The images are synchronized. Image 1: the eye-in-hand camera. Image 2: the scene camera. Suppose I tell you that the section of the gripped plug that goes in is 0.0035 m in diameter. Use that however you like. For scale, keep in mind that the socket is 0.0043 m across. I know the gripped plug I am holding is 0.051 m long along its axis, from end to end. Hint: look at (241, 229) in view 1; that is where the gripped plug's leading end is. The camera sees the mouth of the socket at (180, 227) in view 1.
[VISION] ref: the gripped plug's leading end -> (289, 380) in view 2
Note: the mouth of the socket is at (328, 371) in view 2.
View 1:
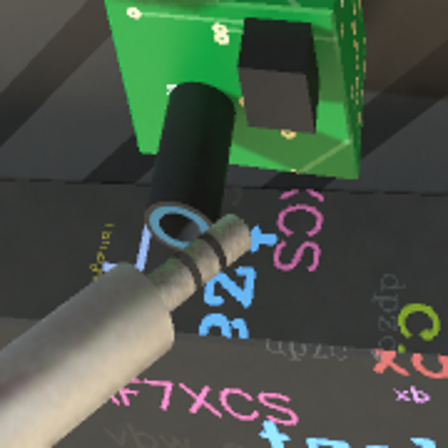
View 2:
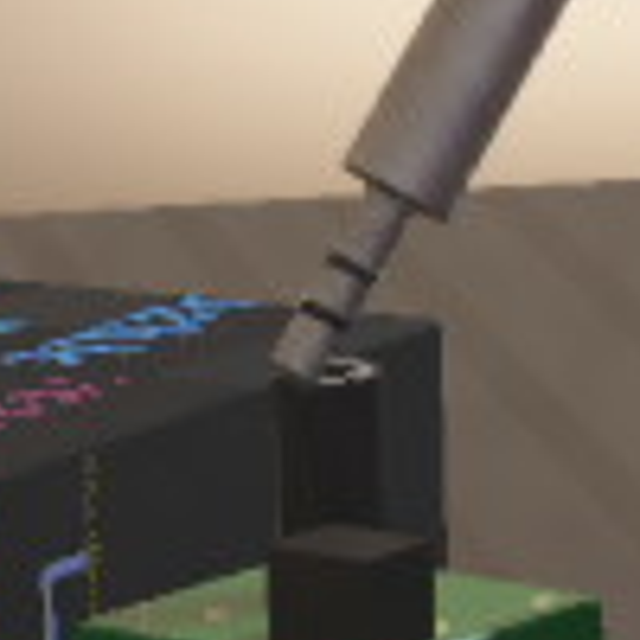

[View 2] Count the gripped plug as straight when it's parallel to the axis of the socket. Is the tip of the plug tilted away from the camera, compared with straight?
No
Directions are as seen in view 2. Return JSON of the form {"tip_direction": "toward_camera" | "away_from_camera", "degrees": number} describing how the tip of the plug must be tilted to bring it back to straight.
{"tip_direction": "away_from_camera", "degrees": 16}
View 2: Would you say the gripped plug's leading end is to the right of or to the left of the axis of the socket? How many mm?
left, 3 mm
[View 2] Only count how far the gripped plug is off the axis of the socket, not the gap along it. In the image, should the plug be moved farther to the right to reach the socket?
Yes
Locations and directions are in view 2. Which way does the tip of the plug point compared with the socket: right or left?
Left
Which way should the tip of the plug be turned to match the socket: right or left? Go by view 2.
Right
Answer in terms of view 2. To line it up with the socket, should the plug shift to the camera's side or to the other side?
the other side
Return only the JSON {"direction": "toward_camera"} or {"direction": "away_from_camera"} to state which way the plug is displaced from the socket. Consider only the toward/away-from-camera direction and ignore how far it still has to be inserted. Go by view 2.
{"direction": "toward_camera"}
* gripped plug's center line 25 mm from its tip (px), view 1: (53, 375)
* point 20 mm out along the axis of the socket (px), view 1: (143, 431)
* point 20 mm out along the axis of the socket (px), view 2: (319, 72)
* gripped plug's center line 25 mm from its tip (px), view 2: (474, 47)
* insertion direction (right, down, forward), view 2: [0.03, 0.98, 0.19]
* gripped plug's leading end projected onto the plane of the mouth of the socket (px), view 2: (289, 392)
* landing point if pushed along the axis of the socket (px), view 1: (242, 221)
